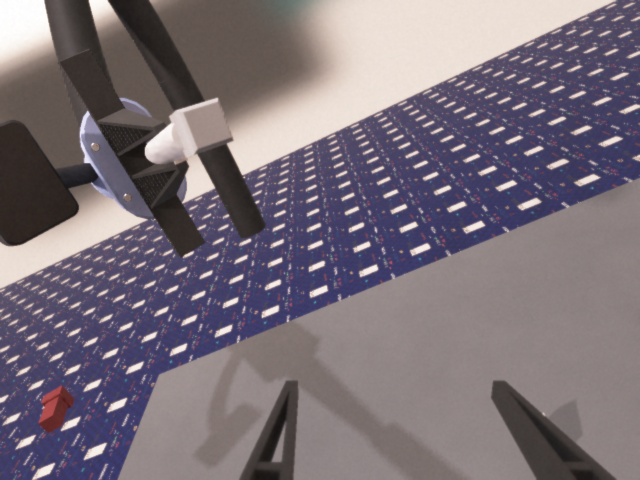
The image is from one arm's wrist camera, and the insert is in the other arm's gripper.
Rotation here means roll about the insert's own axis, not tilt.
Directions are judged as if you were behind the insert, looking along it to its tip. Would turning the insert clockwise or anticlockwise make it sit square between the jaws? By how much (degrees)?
8.4° clockwise
